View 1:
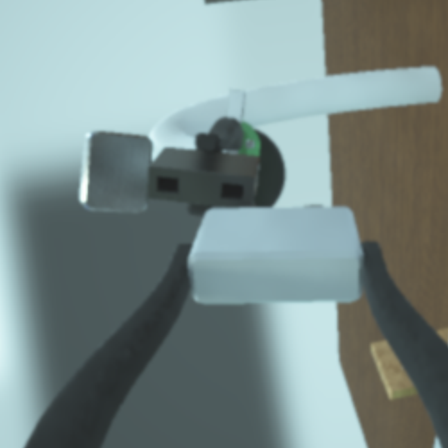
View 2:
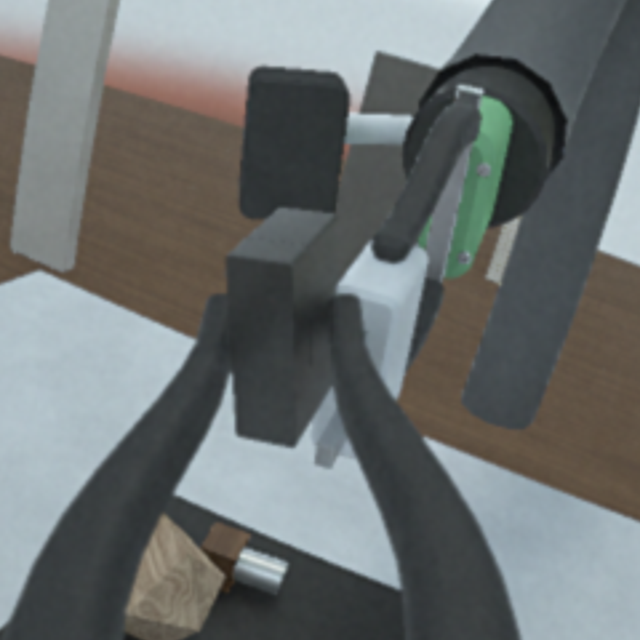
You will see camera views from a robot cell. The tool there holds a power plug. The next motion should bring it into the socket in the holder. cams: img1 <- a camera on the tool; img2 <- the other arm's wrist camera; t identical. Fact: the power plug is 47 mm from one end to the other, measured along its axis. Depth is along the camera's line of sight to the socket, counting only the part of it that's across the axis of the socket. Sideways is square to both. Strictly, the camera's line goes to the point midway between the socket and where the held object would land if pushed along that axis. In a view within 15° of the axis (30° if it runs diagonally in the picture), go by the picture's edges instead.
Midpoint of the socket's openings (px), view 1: [199, 188]
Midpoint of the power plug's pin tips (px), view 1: [280, 210]
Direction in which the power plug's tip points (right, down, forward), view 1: [-0.03, -0.42, 0.91]
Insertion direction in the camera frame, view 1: [-0.03, -0.42, 0.91]
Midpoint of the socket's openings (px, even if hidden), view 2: [308, 298]
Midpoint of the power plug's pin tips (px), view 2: [330, 417]
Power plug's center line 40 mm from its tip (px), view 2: [379, 331]
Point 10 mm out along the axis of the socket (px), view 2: [324, 277]
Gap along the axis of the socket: 1 mm
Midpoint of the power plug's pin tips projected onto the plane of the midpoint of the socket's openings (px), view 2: [329, 419]
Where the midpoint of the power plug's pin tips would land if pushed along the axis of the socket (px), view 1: [280, 209]
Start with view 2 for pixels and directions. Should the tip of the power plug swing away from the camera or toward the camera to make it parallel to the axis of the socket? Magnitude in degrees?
0°
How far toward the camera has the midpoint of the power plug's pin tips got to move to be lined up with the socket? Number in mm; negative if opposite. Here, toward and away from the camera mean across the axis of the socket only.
+22
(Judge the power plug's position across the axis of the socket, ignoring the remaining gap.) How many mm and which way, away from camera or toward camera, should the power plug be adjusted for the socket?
22 mm toward the camera.
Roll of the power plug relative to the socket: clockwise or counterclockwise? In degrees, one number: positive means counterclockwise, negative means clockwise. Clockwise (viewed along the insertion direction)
+8
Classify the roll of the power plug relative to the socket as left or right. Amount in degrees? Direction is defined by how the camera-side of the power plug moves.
Right, 8°
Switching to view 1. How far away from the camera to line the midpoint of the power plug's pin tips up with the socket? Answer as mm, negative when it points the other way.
0
